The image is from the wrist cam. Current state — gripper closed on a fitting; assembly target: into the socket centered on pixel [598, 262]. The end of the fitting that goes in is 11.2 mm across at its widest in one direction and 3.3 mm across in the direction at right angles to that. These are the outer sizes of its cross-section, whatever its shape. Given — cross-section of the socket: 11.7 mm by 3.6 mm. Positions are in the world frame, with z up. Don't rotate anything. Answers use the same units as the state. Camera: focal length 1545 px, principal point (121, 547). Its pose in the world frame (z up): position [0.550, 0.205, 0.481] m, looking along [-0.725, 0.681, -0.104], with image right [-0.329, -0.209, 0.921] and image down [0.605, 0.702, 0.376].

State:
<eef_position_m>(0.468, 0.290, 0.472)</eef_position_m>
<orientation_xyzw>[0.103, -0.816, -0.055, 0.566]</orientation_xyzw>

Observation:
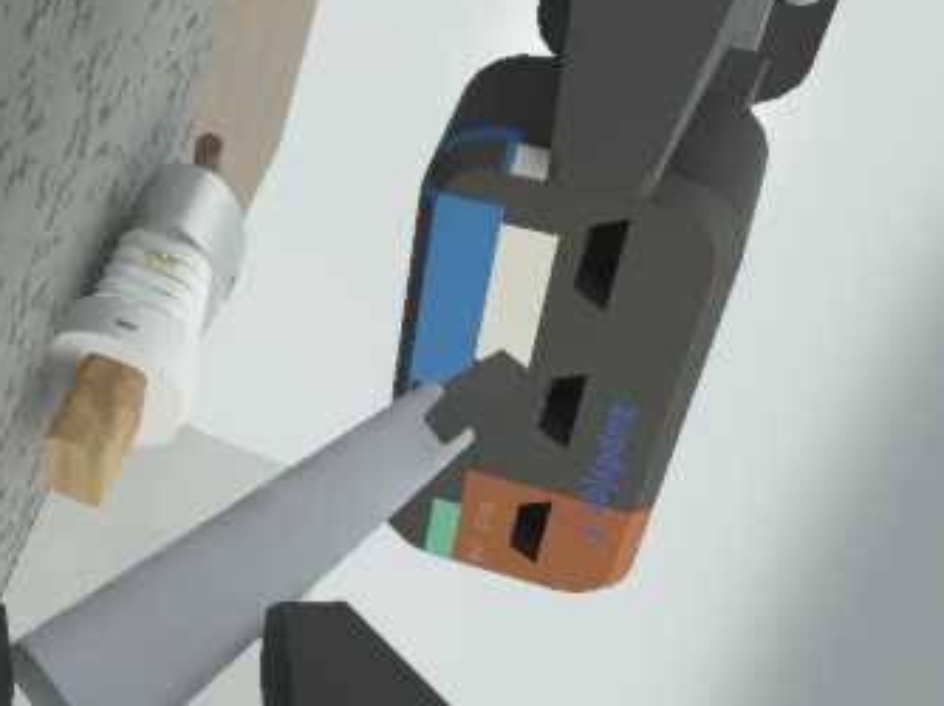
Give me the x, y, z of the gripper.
(0.468, 0.290, 0.472)

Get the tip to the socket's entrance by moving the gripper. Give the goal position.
(0.442, 0.291, 0.479)
